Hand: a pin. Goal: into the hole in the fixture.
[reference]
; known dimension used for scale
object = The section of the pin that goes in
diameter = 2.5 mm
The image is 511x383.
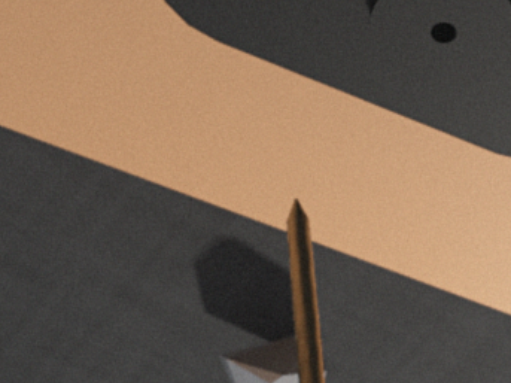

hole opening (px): (443, 32)
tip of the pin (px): (296, 199)
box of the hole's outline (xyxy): [430, 22, 456, 43]
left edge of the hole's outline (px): (430, 31)
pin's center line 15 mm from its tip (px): (304, 297)
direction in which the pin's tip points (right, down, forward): [-0.14, -0.62, 0.77]
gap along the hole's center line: 11.0 mm
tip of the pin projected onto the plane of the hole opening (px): (304, 134)
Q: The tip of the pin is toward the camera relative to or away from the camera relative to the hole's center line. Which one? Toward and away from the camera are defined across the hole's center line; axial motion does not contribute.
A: away
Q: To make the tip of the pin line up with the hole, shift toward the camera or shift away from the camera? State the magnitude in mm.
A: toward, 15.7 mm
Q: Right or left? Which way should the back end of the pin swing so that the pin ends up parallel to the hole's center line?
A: left
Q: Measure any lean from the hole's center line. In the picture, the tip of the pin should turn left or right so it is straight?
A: right
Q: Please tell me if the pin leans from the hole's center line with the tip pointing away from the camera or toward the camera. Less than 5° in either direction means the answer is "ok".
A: ok
